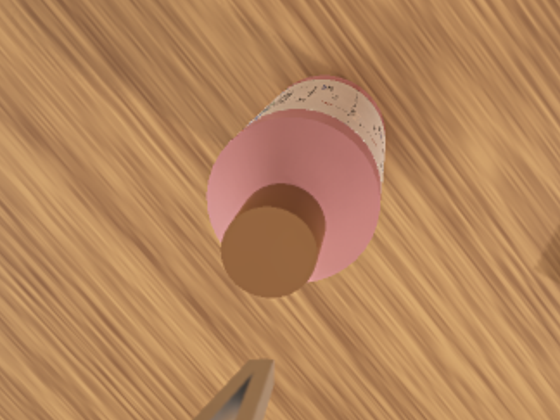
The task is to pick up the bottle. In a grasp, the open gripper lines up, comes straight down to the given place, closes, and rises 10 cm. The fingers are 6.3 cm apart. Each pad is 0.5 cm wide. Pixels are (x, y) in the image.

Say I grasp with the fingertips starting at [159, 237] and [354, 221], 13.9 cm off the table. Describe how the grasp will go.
It's held firmly, and lifts cleanly.
